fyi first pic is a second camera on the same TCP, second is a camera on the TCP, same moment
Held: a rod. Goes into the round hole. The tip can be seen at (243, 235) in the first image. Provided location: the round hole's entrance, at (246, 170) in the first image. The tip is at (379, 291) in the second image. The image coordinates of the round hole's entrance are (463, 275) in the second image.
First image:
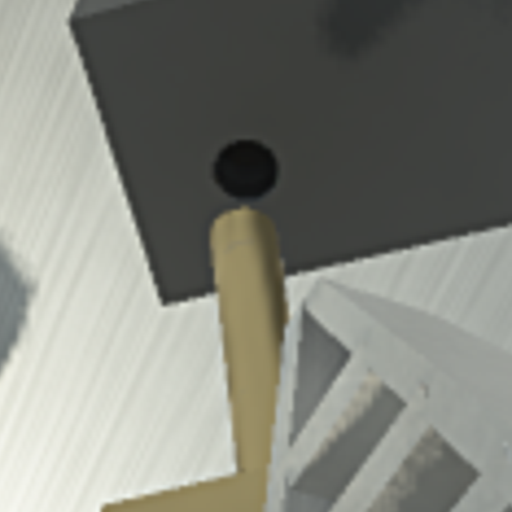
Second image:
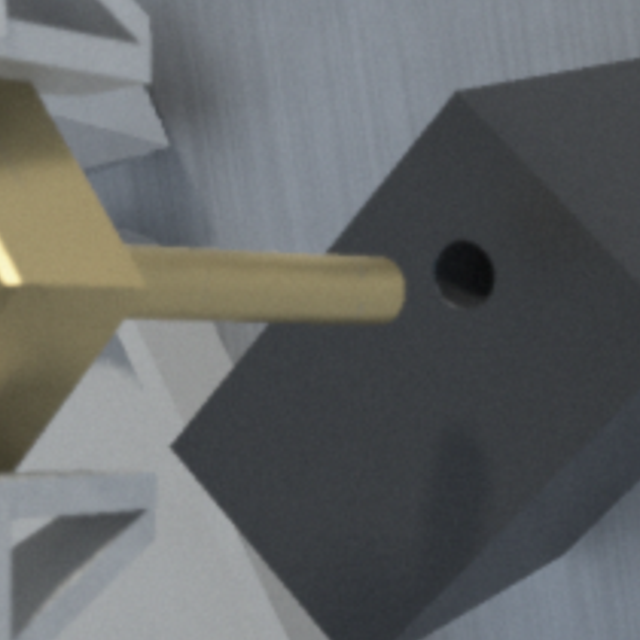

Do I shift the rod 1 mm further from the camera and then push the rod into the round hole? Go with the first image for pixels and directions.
No. That move goes the wrong way. Swing the rod's tail end 6° to the left and 15° nearer to the camera, pivoting on its tip. Move the rod 1 mm nearer to the camera. Then slide it straight in.
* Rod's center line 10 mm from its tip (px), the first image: (257, 334)
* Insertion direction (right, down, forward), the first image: [0.11, -0.52, 0.85]
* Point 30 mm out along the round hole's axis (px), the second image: (209, 358)
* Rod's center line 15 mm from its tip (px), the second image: (206, 285)
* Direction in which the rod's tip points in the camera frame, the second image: [0.76, 0.01, 0.65]
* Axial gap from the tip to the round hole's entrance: 11 mm
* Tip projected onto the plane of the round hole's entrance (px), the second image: (460, 265)
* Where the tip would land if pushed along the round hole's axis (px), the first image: (244, 179)
